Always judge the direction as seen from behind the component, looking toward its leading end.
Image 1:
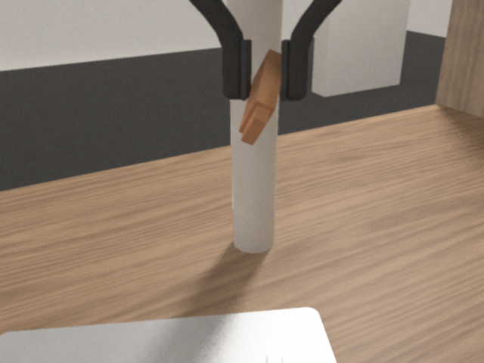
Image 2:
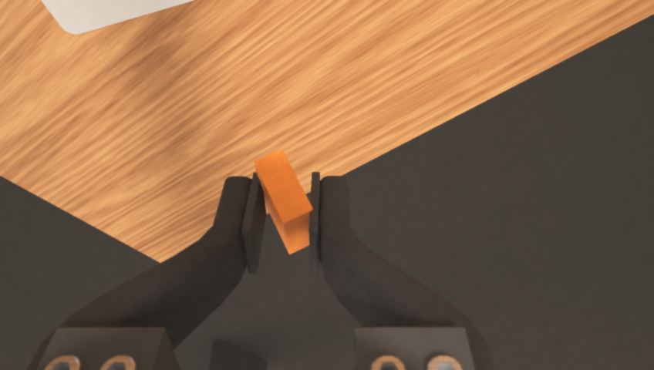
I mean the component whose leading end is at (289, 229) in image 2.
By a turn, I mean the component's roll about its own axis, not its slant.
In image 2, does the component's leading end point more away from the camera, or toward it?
Away
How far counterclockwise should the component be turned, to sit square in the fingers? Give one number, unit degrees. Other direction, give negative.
-26
